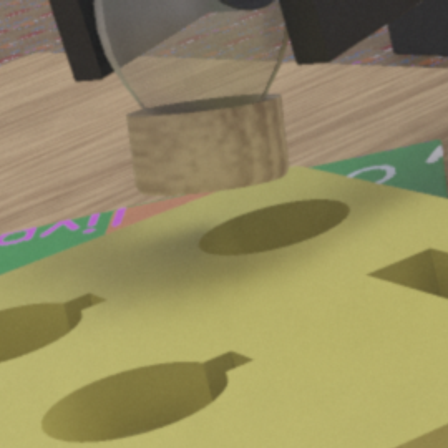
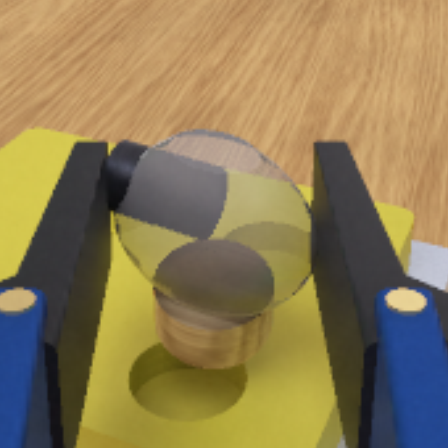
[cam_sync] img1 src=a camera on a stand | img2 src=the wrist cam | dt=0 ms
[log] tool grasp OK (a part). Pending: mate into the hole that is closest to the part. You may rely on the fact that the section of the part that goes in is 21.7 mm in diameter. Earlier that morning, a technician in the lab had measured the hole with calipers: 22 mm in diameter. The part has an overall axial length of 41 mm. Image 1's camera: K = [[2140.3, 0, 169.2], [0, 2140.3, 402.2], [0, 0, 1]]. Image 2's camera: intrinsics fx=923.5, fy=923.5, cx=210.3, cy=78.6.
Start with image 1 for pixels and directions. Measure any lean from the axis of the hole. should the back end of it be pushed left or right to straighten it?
left

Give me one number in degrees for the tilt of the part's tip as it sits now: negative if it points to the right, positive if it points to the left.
+7°

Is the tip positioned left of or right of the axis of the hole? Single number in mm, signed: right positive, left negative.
-6.8

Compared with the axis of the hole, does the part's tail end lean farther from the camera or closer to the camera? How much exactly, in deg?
Farther, 8°

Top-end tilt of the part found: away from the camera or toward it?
The top end is tilted 8° away from the camera.
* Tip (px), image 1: [213, 183]
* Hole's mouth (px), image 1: [273, 226]
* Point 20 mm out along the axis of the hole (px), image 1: [240, 91]
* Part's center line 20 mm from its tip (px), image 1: [195, 39]
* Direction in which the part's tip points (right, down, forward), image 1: [0.13, 0.97, 0.21]
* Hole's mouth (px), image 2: [187, 376]
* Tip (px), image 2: [213, 322]
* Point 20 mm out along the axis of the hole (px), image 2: [186, 288]
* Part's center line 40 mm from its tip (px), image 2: [214, 157]
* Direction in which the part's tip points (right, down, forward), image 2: [0.00, 0.82, 0.58]
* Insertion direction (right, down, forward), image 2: [0.00, 0.91, 0.42]
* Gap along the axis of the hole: 8.4 mm
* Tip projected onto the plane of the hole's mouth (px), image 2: [213, 358]
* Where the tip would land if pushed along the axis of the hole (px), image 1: [227, 239]
